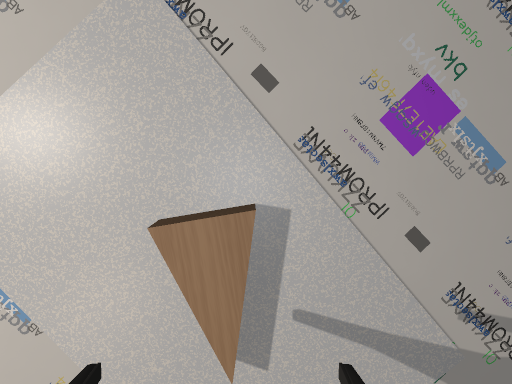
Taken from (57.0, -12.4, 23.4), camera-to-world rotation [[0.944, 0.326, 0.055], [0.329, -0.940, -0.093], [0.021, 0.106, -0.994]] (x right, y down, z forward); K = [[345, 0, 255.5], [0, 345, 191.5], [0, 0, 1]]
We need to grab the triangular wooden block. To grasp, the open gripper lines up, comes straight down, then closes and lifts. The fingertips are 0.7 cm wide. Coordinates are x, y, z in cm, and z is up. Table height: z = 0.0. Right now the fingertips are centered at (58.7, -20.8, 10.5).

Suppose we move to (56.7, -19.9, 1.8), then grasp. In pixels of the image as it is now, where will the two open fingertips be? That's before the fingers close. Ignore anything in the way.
(133, 263) and (279, 264)

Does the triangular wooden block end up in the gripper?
Yes.

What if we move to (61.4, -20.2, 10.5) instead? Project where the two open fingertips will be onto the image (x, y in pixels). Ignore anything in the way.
(171, 378) and (406, 378)

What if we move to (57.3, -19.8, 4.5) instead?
(127, 281) and (293, 282)

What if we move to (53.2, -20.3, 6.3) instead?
(33, 278) and (219, 279)

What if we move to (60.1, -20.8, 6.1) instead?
(163, 325) and (341, 326)

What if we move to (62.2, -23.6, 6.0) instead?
(184, 383) and (358, 382)

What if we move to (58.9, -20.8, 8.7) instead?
(122, 345) and (331, 345)

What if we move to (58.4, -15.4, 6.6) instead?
(161, 222) and (350, 224)
